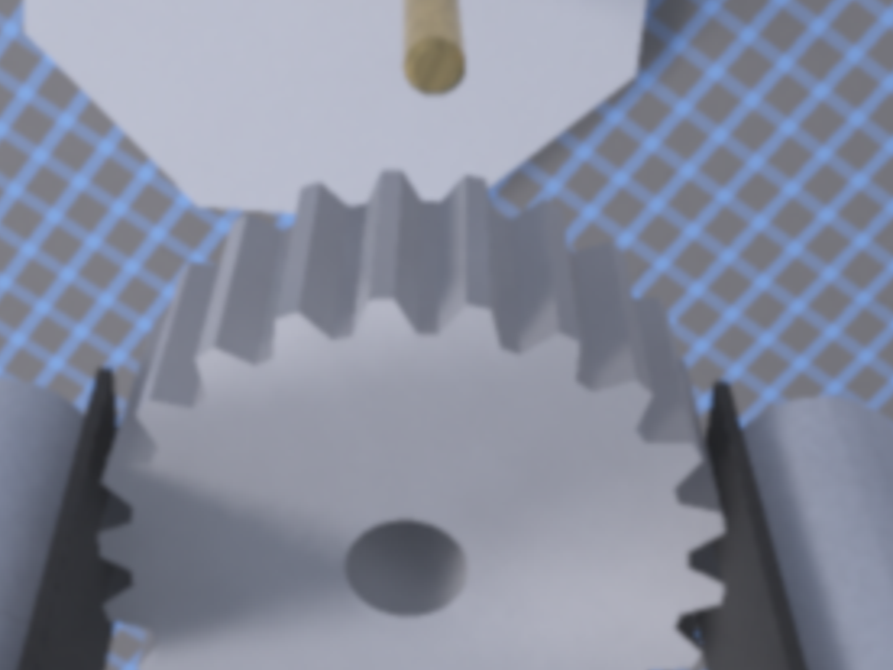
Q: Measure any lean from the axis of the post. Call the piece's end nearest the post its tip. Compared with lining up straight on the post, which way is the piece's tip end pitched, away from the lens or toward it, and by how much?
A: Toward the lens, 4°
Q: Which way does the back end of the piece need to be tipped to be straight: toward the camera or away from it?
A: The back end needs to be tipped toward the camera.
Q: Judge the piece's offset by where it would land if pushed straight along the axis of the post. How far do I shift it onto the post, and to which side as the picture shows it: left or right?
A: 3.3 mm to the right
